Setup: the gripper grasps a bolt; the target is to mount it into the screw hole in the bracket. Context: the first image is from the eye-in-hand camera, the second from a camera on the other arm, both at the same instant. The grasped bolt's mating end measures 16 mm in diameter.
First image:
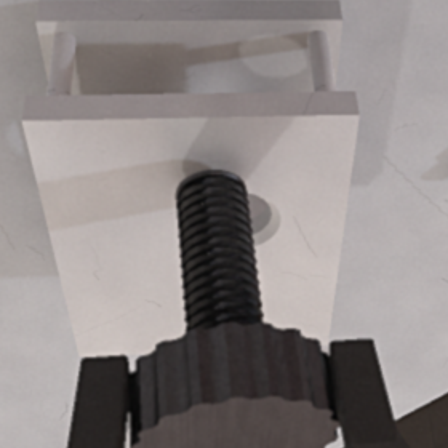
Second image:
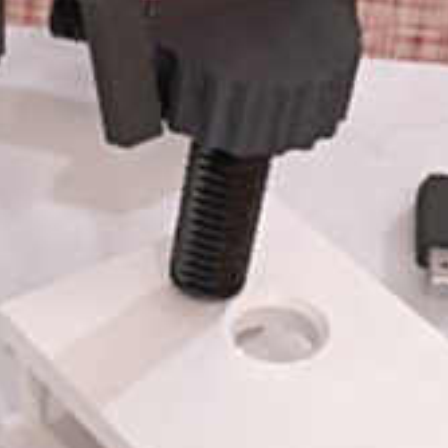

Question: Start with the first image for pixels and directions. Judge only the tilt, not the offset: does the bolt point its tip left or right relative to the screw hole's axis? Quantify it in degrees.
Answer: left, 2.9°

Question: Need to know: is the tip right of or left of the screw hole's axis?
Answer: left

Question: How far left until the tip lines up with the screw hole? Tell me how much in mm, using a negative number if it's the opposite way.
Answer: -5.1

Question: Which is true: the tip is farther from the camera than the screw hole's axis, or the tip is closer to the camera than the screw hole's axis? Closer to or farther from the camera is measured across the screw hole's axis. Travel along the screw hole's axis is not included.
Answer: closer

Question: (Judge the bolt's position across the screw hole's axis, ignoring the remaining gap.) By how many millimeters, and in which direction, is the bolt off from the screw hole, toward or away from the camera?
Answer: 15.8 mm toward the camera

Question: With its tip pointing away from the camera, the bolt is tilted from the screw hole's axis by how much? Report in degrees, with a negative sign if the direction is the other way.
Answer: -3.3

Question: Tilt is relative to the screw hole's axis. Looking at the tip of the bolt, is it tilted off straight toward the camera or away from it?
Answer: Toward
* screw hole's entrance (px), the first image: (235, 222)
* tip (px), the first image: (211, 190)
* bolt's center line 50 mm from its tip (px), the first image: (232, 399)
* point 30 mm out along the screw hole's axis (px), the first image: (241, 330)
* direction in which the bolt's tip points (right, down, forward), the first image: [-0.16, -0.81, 0.57]
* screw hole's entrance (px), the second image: (275, 326)
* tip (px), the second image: (206, 278)
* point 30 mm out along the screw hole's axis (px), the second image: (291, 204)
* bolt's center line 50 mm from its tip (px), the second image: (247, 68)
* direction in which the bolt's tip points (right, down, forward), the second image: [-0.10, 0.73, 0.68]
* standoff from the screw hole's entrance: 3.6 mm
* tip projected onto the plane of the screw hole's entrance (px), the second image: (205, 292)
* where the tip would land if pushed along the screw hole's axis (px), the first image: (210, 178)
